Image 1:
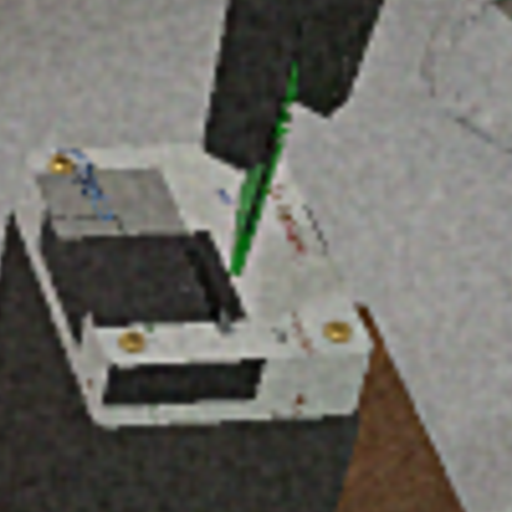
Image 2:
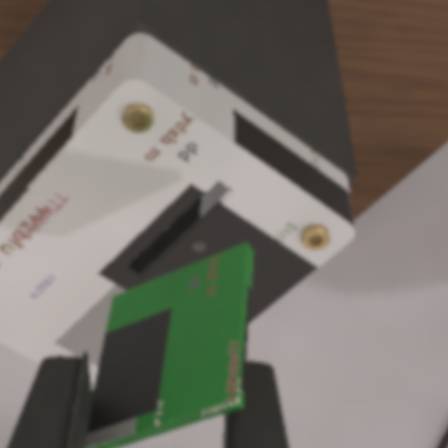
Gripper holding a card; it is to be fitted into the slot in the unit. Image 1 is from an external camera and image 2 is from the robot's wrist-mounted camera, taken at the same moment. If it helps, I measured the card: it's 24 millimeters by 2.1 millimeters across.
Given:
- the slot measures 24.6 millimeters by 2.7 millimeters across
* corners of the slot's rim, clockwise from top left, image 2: (126, 269), (218, 183), (231, 191), (138, 277)

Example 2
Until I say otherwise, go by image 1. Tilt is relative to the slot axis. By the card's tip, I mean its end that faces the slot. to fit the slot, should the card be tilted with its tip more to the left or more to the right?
right

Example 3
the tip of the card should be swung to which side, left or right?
right
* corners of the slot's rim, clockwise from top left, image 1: (183, 246), (198, 245), (235, 331), (221, 332)
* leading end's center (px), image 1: (239, 236)

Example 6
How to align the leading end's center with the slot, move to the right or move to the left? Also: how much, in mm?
2.9 mm left

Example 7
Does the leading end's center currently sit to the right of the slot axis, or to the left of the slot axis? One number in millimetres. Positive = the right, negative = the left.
+2.9

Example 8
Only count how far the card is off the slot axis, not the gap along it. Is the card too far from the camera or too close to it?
Too close to the camera, by 2.9 mm.

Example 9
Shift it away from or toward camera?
Away
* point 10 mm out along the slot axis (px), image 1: (220, 243)

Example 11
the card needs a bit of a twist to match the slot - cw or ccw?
ccw

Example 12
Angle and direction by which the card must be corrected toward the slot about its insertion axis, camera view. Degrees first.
20° counterclockwise
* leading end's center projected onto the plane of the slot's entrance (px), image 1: (223, 301)
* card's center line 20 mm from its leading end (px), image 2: (168, 365)
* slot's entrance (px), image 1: (209, 288)
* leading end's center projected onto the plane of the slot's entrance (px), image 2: (184, 213)
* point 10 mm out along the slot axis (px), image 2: (174, 272)

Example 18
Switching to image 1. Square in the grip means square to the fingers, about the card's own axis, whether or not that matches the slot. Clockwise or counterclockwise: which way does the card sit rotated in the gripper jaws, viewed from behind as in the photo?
Counterclockwise

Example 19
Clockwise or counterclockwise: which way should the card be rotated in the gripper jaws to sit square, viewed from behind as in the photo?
Clockwise
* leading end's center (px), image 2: (181, 273)
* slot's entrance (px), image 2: (176, 231)
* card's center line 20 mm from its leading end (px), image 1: (270, 142)

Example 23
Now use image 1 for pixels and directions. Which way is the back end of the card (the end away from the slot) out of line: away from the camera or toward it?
Away from the camera
